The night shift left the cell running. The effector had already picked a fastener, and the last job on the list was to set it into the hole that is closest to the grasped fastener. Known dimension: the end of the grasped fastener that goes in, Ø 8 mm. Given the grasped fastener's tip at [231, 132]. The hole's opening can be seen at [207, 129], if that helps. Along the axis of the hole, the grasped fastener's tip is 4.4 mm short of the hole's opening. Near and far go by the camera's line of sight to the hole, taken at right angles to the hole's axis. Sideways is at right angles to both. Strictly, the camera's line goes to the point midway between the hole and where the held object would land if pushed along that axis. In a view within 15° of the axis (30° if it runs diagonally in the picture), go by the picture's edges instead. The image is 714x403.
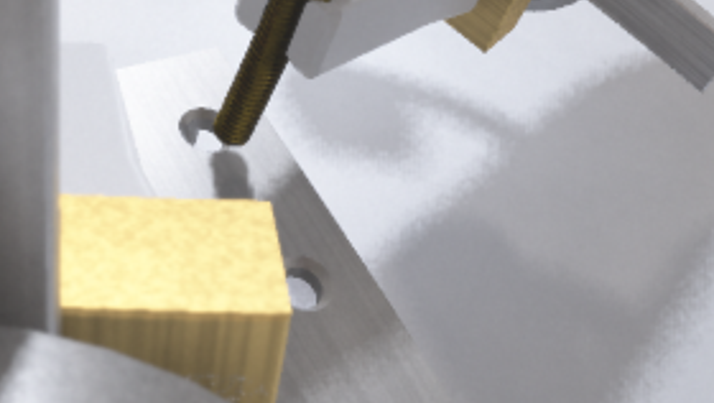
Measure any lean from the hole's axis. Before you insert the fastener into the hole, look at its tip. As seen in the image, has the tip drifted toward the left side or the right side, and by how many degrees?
The left side, 3 degrees
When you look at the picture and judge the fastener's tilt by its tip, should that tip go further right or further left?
The tip should go further right.
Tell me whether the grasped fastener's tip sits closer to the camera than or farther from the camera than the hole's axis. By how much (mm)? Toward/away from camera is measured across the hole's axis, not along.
Closer, 2.5 mm
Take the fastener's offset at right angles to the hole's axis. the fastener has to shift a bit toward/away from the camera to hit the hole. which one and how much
away, 2.5 mm
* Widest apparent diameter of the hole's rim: 43 px
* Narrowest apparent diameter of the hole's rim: 32 px
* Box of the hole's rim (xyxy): [186, 113, 228, 146]
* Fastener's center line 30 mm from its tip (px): [280, 28]
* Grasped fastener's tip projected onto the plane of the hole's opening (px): [225, 146]
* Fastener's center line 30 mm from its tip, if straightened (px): [273, 22]
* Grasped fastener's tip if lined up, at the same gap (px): [212, 115]
